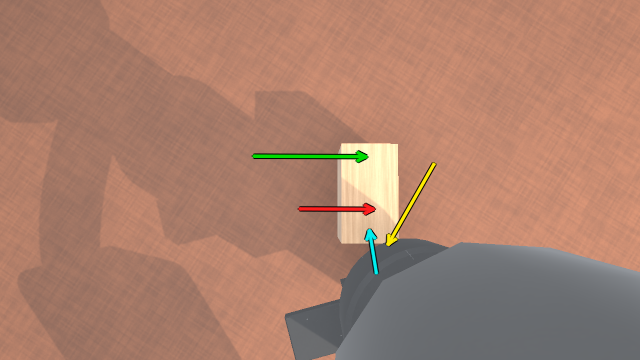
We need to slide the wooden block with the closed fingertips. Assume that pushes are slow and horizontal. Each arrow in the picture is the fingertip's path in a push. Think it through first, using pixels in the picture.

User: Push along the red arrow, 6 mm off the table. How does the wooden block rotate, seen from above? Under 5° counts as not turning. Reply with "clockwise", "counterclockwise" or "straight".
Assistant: Center of mass: (364, 194)
Path: (300, 208) to (373, 209)
Looking along the push, its line passes 8 mm right of the center of mass.
Pushing on the right turns it counterclockwise.
Answer: counterclockwise
